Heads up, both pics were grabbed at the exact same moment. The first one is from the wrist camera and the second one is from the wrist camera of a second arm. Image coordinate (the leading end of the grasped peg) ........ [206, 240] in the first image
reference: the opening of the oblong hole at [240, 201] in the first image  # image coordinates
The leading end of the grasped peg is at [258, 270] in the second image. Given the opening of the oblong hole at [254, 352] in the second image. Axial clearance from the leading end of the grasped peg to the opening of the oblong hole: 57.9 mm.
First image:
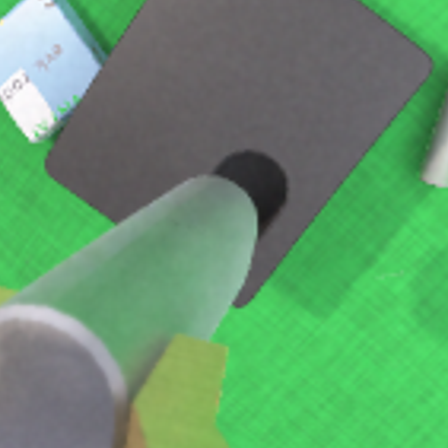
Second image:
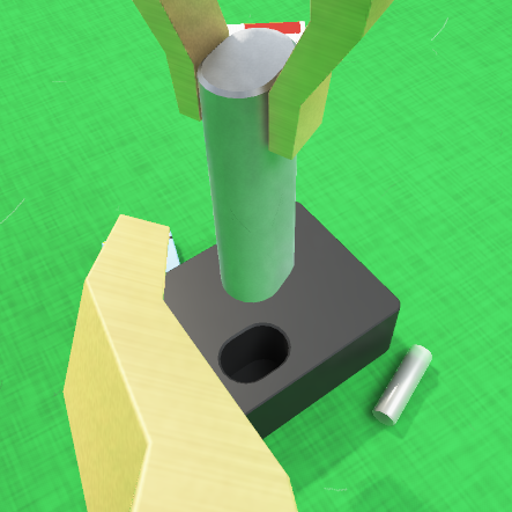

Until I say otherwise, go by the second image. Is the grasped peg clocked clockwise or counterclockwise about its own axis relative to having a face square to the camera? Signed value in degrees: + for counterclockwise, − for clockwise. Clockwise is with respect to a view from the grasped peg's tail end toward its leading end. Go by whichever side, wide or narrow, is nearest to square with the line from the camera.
-34
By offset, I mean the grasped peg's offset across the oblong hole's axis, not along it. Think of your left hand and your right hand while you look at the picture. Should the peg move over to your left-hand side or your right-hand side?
It should move over to the left-hand side.
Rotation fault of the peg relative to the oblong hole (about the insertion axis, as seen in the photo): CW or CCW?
CCW
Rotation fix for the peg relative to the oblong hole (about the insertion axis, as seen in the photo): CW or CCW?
CW
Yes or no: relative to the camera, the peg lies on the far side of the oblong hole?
Yes
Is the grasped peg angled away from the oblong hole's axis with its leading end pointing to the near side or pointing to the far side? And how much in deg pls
Near side, 1 deg
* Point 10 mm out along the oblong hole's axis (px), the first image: [235, 208]
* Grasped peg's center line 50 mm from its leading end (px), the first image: [139, 311]
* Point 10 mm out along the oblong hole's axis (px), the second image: [254, 340]
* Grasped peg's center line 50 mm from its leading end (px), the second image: [253, 174]
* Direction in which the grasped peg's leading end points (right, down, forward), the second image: [0.04, 0.62, 0.78]
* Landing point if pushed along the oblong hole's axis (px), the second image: [260, 348]
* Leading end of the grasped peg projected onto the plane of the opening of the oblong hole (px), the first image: [246, 192]
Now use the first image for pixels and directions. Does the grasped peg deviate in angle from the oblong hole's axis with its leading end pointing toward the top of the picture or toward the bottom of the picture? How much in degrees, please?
Down, 1 deg
